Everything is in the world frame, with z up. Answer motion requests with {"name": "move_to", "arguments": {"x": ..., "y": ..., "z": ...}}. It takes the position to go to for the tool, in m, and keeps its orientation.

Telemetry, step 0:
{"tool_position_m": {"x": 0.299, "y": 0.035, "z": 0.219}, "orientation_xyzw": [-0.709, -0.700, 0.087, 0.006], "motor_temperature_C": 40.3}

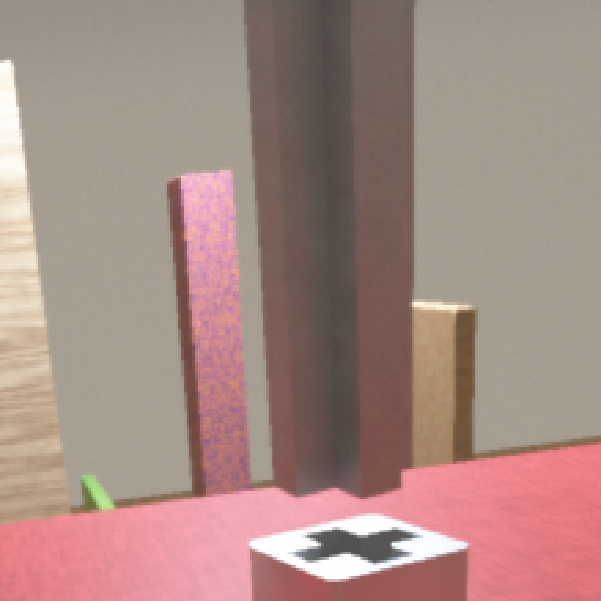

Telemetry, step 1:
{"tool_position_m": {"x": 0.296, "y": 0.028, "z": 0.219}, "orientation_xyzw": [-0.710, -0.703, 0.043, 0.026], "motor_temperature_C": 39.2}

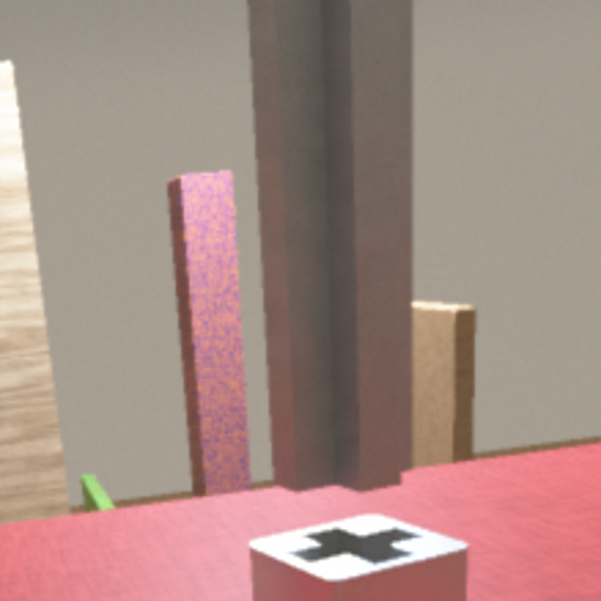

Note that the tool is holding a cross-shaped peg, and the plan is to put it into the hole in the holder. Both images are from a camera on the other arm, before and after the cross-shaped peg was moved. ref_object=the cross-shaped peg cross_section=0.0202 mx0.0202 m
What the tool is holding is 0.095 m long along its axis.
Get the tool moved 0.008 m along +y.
{"name": "move_to", "arguments": {"x": 0.296, "y": 0.036, "z": 0.219}}
